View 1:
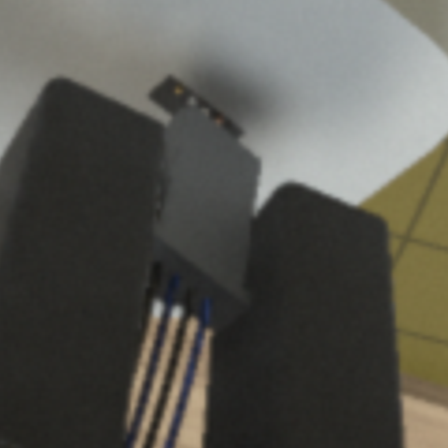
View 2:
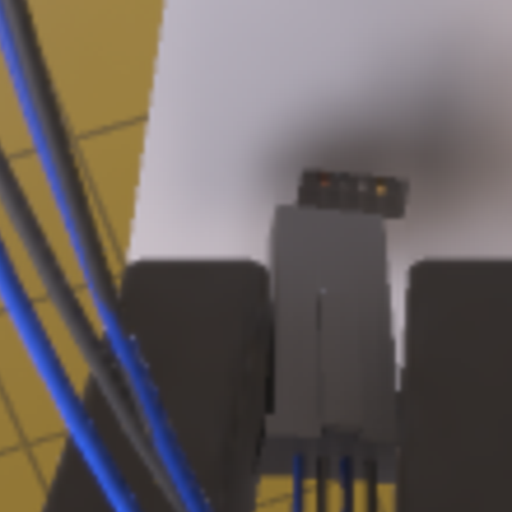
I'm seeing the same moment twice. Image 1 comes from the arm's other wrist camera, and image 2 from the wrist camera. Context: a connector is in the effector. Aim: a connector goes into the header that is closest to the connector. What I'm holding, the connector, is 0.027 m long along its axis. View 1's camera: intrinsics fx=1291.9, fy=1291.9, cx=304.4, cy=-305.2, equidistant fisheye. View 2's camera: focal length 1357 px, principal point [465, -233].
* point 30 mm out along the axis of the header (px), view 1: [130, 299]

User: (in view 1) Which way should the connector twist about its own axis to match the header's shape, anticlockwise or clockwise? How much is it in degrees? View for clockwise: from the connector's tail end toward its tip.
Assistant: 1.8° anticlockwise

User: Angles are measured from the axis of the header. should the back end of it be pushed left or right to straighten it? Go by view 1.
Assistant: left

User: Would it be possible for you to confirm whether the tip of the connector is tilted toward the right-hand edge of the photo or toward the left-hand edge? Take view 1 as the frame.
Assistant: It is tilted toward the left-hand edge.
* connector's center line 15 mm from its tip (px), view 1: [198, 216]
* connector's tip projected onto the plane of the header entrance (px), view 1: [220, 122]
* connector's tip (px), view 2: [326, 224]
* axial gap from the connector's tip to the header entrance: 3.7 mm
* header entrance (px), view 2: [353, 194]
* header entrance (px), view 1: [196, 114]

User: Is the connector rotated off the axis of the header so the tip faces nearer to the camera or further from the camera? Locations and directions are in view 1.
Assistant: further

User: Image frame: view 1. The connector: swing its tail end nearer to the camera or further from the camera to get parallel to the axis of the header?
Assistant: further
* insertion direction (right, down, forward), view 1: [0.14, -0.33, 0.93]
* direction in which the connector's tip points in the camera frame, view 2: [-0.12, -0.43, 0.89]

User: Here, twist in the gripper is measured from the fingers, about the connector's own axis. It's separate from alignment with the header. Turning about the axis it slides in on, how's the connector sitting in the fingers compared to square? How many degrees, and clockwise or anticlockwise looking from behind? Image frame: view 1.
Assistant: 13.9 degrees clockwise

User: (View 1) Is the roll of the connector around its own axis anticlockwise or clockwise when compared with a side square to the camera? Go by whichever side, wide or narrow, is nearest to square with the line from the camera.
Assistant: clockwise
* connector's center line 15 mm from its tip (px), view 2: [330, 346]
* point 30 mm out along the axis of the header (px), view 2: [369, 404]

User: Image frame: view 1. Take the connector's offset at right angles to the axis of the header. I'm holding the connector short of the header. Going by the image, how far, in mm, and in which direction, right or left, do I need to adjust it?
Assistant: 3.0 mm, left

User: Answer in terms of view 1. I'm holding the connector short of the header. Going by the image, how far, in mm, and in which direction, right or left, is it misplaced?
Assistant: 3.0 mm, right
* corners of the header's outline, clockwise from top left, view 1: [145, 96], [170, 73], [247, 132], [220, 153]
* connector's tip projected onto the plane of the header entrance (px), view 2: [325, 203]
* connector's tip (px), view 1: [214, 142]

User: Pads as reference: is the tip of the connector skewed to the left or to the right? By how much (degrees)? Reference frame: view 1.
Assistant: 6.7° right
